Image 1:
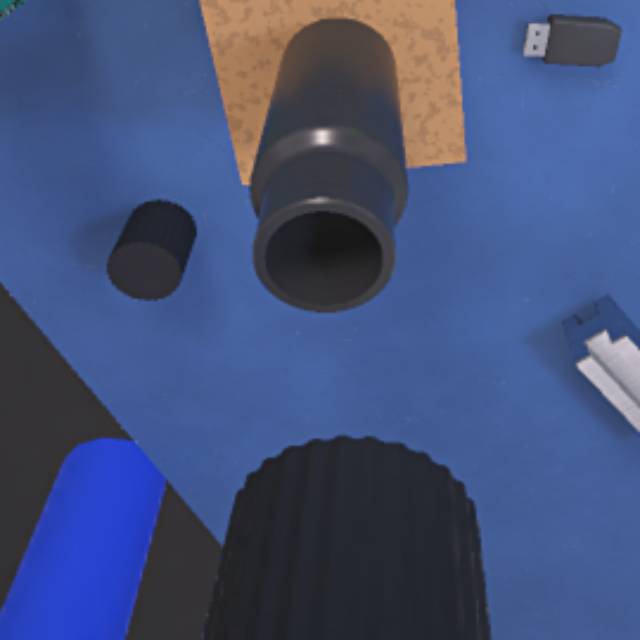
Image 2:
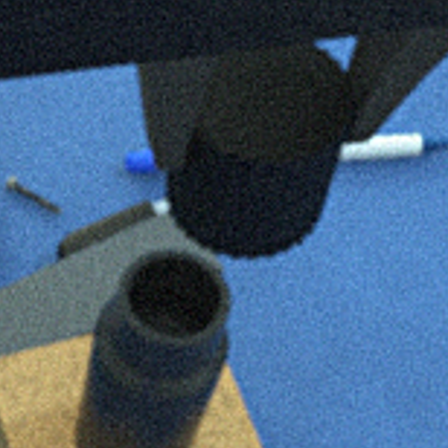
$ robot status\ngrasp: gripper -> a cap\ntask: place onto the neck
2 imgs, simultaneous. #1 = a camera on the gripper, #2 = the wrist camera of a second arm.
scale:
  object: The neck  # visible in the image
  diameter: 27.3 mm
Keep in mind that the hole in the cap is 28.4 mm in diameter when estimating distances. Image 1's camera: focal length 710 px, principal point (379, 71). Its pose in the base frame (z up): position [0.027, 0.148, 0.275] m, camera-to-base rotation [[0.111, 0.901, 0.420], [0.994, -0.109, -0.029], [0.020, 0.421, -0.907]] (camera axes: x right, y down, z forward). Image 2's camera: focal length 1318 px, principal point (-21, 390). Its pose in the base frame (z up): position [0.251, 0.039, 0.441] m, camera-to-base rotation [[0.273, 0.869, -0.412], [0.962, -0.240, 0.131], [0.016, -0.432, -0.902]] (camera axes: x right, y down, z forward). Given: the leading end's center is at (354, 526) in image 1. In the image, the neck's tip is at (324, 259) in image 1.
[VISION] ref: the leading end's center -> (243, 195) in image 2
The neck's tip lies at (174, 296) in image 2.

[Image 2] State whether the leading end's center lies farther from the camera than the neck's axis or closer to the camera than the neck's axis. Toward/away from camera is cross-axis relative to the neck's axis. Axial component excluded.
closer
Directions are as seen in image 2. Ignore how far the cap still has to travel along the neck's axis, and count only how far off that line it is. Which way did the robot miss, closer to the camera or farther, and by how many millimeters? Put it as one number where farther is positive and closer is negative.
-1 mm
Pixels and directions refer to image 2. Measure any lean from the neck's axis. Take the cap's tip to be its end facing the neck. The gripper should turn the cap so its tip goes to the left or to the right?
So the tip goes to the left.
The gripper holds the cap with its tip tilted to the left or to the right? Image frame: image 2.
The tip is tilted to the right.
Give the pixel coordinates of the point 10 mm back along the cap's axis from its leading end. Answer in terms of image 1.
(349, 608)
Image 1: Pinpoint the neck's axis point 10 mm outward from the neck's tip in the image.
(321, 297)
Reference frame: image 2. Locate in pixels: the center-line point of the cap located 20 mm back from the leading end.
(258, 132)
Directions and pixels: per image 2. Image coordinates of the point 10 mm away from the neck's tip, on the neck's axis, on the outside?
(181, 274)
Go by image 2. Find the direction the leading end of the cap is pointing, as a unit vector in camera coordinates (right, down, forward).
[0.04, 0.48, 0.88]
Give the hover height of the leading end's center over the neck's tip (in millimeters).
48
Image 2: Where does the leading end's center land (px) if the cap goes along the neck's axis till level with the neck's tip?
(204, 308)
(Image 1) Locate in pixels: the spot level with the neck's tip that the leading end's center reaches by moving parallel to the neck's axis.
(357, 277)
